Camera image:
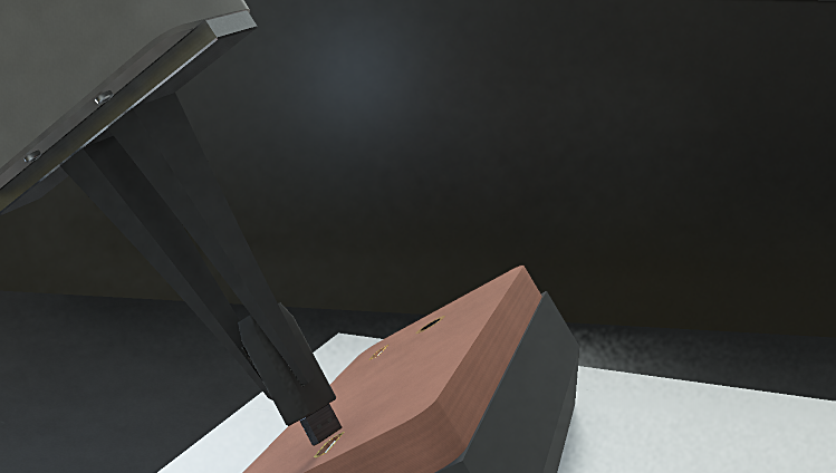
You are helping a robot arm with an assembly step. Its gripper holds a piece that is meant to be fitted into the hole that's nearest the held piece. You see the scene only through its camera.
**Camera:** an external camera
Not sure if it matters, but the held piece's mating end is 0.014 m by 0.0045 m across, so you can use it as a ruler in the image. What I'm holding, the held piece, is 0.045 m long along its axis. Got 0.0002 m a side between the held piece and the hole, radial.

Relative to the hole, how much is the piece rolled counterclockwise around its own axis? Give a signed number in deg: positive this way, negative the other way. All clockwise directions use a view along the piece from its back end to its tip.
-9

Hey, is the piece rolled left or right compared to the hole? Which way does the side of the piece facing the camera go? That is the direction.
Left

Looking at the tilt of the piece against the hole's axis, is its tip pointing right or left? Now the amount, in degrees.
Left, 4°

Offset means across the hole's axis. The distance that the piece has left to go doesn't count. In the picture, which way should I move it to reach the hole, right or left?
left

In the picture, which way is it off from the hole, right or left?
right

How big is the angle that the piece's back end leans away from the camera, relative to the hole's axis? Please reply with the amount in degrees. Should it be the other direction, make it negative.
6

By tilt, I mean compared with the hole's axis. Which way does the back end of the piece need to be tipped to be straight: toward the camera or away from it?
The back end needs to be tipped toward the camera.

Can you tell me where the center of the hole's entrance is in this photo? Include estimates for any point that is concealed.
(328, 445)

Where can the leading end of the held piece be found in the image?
(326, 438)

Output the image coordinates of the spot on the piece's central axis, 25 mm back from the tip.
(288, 367)

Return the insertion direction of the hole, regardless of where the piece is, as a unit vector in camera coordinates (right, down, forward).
[0.52, 0.85, 0.06]

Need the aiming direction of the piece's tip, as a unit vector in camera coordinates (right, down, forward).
[0.48, 0.88, -0.06]

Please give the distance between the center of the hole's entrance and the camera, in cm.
29.3 cm

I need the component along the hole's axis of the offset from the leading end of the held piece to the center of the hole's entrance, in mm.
2.2 mm

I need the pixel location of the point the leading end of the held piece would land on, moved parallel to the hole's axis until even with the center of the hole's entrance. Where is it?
(329, 443)
